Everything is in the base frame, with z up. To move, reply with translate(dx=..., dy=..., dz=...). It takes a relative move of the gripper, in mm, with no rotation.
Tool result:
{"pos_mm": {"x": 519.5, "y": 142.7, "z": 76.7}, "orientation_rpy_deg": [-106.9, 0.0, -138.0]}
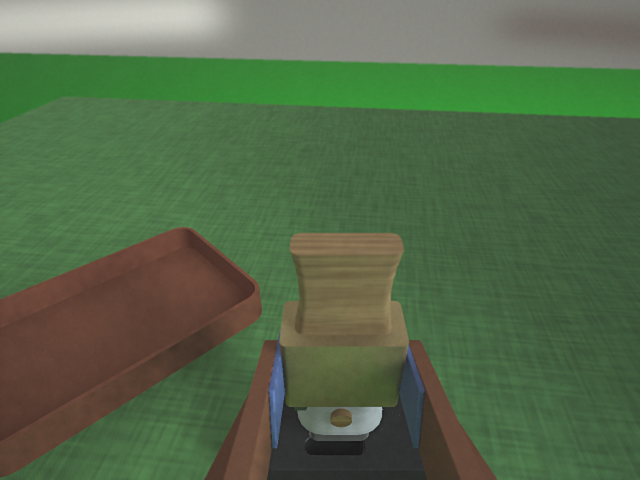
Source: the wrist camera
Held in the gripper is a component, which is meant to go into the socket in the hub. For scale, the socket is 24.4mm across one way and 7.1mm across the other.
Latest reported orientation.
[-106.9, 0.0, -138.0]
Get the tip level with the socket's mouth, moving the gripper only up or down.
translate(dx=0.0, dy=0.0, dz=-7.7)
